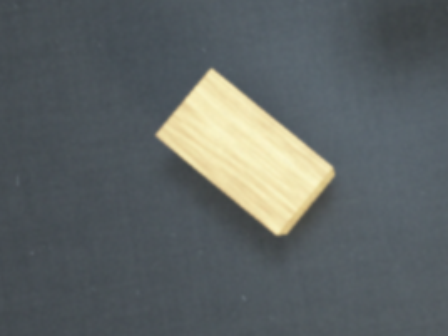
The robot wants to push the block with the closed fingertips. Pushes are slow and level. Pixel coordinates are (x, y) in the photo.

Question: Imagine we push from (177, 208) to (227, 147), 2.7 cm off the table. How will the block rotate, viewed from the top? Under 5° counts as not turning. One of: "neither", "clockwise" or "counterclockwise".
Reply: clockwise
